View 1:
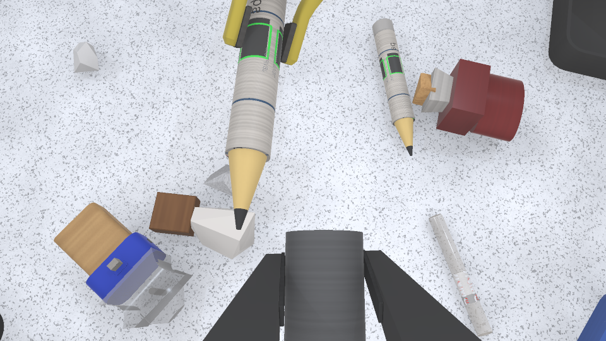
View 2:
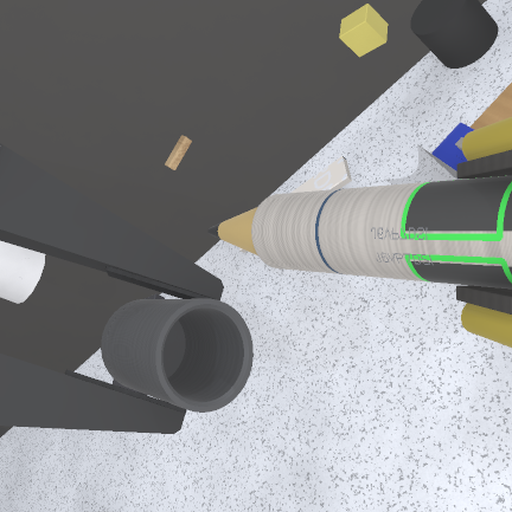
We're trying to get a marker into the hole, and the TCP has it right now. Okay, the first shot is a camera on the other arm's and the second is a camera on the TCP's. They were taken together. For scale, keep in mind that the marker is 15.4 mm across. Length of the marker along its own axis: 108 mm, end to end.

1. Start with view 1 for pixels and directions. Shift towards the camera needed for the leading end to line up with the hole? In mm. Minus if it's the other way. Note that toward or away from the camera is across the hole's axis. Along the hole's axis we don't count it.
-9
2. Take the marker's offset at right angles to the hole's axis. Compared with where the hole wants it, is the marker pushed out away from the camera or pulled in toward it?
Pulled in
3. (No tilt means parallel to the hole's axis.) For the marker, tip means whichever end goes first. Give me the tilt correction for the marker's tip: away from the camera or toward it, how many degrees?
Away from the camera, 7°
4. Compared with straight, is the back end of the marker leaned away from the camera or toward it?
Away from the camera
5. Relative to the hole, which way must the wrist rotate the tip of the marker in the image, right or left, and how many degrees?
Right, 4 degrees
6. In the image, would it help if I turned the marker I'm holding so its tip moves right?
Yes
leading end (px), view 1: (238, 229)
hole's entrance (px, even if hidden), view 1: (324, 232)
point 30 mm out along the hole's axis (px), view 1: (323, 148)
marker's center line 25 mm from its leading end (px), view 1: (247, 156)
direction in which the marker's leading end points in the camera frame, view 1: [-0.07, 0.94, -0.34]
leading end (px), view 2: (210, 231)
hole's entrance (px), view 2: (206, 354)
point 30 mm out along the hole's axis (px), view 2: (284, 368)
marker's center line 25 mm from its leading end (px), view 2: (279, 231)
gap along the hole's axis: 0 mm
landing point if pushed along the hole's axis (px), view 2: (209, 231)
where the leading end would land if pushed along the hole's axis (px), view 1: (238, 230)
